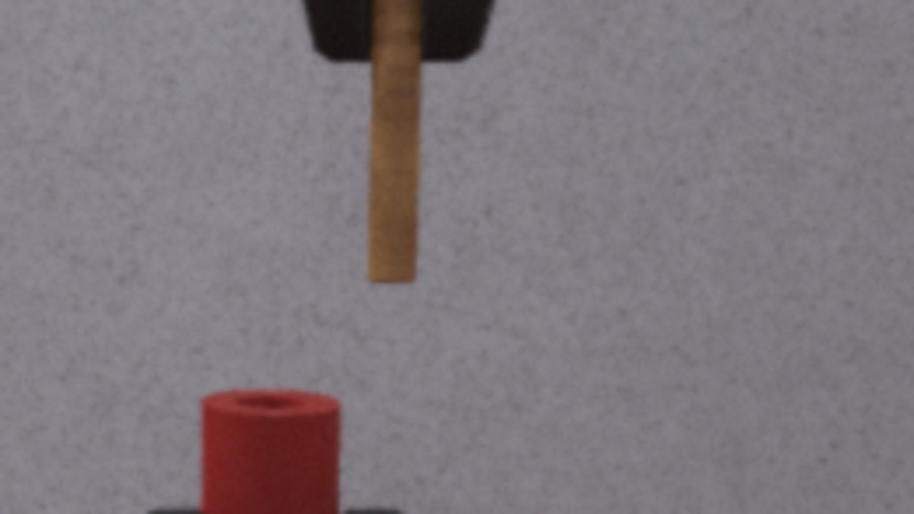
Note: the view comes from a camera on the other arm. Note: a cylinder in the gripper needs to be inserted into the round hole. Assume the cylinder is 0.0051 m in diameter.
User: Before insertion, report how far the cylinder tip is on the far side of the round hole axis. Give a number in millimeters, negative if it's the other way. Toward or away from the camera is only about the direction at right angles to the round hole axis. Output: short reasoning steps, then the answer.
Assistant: Leading end at (391, 282), round hole at (270, 401)
Gap along the axis ≈ 9.5 mm
Pushed straight in, it lands at (389, 373)
Its miss has a component of 31.9 px further from the camera
Scale that way ≈ 1.8 px/mm
Offset = 31.9 / 1.8 = 17.7 mm
Final answer: 17.7
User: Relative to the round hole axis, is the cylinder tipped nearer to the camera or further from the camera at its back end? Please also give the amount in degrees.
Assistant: 3 degrees further
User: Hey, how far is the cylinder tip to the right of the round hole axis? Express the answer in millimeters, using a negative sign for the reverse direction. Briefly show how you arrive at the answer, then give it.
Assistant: Leading end at (391, 282), round hole at (270, 401)
Gap along the axis ≈ 9.5 mm
Pushed straight in, it lands at (389, 373)
Its miss has a component of 118.1 px to the right
Scale that way ≈ 10.24 px/mm
Offset = 118.1 / 10.24 = 11.5 mm
Final answer: 11.5
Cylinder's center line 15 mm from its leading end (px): (395, 136)
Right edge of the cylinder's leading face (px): (416, 283)
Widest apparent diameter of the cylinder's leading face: 50 px
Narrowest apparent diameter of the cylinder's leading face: 3 px
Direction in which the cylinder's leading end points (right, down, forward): [-0.01, 1.00, 0.07]
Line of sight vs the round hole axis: 79 degrees
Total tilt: 3 degrees
